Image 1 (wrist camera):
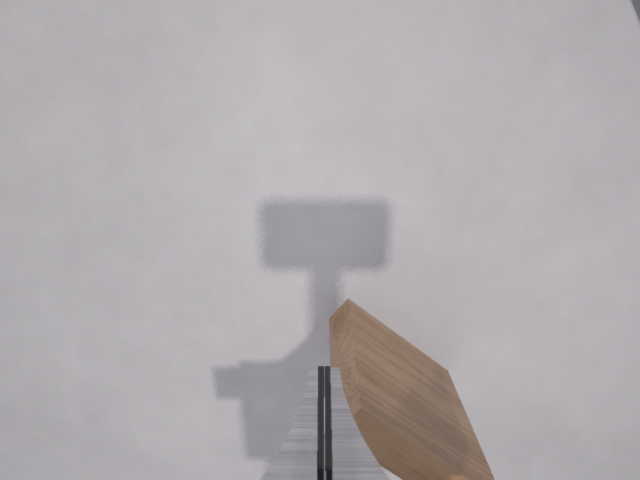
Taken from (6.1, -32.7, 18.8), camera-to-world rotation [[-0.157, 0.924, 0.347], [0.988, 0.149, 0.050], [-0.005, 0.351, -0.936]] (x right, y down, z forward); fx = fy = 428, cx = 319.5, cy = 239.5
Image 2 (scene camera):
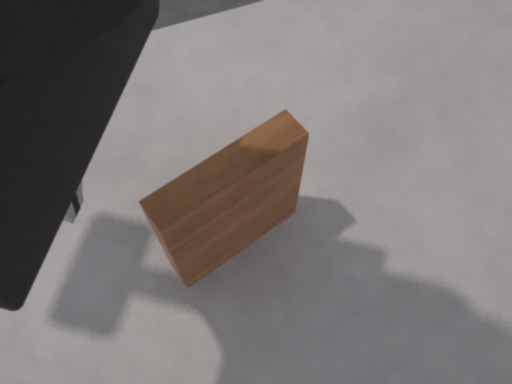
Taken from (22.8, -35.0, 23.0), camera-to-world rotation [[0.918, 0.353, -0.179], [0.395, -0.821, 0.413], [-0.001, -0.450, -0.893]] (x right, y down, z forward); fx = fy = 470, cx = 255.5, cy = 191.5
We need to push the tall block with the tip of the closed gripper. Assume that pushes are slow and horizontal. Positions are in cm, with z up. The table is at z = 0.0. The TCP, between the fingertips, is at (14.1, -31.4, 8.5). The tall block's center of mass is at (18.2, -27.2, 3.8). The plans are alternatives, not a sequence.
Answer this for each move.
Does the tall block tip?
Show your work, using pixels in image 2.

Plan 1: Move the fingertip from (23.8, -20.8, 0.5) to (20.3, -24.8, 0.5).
Center of mass: (231, 208)
Path: (374, 172) to (289, 209)
The push is 0.5 cm up, and the edge of the base is 1.6 cm past the center of mass.
Tipping takes table friction over about 3.2, and most tables have less.
Answer: No

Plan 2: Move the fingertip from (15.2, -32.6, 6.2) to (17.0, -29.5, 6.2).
Center of mass: (231, 208)
Path: (95, 272) to (175, 219)
The push is 6.2 cm up, and the edge of the base is 3.4 cm past the center of mass.
Tipping takes table friction over about 0.5, and most tables have less.
Answer: No

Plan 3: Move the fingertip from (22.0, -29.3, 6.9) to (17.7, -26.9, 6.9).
Center of mass: (231, 208)
Path: (298, 257) to (220, 164)
The push is 6.9 cm up, and the edge of the base is 0.7 cm past the center of mass.
Tipping takes table friction over about 0.1, and most tables have more.
Answer: Yes
